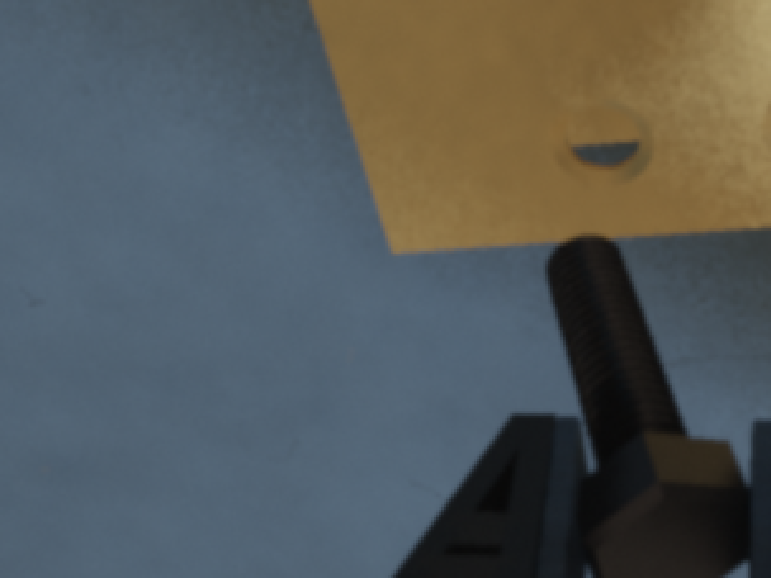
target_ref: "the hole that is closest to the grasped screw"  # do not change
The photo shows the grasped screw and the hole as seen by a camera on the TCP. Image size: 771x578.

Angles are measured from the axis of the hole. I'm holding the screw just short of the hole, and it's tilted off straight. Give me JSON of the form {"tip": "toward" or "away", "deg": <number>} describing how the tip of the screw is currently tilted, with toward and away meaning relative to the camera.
{"tip": "away", "deg": 5}

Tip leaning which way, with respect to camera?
Away from the camera.

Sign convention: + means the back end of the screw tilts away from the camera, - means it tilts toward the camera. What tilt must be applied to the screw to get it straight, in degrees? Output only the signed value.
+5

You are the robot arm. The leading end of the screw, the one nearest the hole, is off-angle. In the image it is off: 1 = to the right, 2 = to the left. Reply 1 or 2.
2

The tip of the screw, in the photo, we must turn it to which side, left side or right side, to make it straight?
right

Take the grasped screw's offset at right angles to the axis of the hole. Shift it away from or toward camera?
Toward

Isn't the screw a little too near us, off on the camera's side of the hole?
No
